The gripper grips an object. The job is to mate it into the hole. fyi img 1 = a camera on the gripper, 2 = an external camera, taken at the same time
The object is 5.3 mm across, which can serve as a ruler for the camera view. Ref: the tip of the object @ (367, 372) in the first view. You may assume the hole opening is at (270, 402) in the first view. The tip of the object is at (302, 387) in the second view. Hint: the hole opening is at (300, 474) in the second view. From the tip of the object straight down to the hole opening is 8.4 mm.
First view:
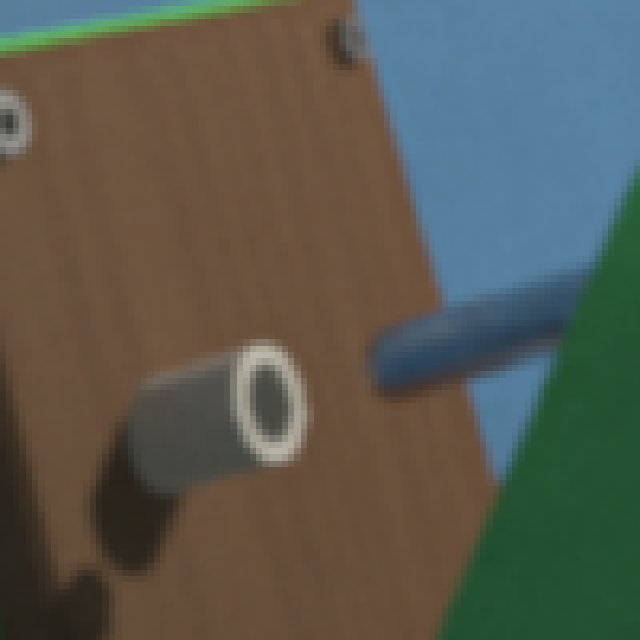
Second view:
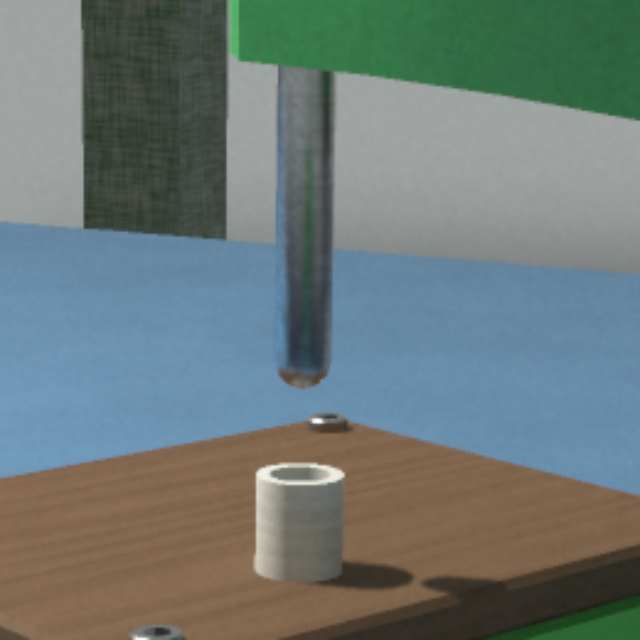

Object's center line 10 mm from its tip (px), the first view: (487, 335)
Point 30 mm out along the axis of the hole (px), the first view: (632, 289)
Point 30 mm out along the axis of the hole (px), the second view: (304, 154)
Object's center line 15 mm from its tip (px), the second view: (304, 227)
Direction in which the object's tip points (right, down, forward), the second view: [-0.01, 0.96, 0.26]
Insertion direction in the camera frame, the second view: [0.00, 0.96, 0.26]
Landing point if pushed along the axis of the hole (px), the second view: (301, 474)
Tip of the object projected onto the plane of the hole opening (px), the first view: (269, 403)
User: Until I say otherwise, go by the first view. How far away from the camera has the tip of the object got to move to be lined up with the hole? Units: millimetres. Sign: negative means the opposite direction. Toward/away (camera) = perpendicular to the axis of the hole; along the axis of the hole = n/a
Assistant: 0.1
